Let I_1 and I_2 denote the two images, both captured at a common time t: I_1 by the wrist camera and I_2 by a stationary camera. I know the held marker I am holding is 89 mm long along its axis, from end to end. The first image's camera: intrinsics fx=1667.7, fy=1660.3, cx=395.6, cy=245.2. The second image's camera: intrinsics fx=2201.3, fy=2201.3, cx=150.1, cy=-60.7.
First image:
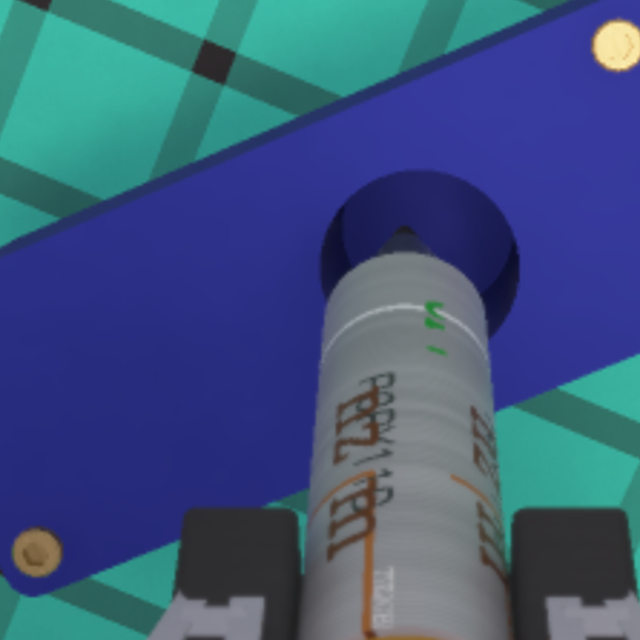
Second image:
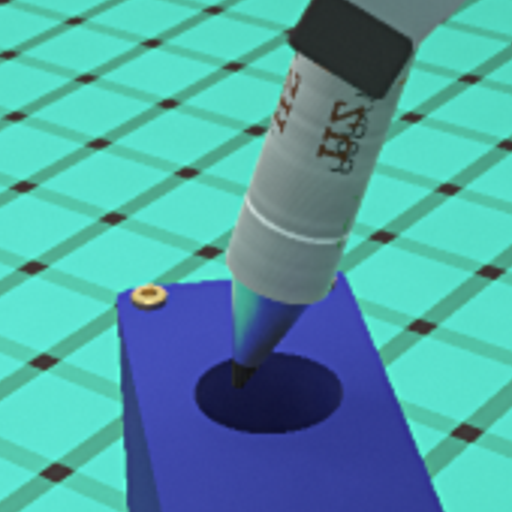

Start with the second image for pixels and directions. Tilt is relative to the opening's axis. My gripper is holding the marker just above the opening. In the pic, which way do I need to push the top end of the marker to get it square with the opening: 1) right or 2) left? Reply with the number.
2

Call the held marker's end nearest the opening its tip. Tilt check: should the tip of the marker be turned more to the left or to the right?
right

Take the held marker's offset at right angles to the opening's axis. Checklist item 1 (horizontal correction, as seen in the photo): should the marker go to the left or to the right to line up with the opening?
Right

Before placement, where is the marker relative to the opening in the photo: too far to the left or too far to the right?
It's too far to the left.

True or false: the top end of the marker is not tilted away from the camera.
True

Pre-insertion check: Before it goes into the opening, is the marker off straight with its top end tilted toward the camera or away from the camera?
Its top end is tilted 2° toward the camera.
